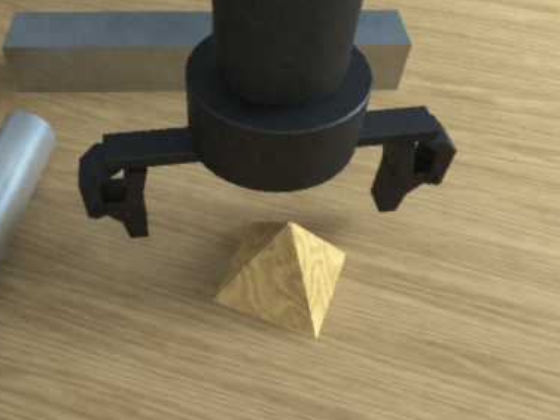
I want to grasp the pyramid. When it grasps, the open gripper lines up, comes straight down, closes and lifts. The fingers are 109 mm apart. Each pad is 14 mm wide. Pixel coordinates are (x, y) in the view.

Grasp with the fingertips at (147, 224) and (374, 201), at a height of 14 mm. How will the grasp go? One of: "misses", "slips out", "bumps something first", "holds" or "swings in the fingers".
slips out
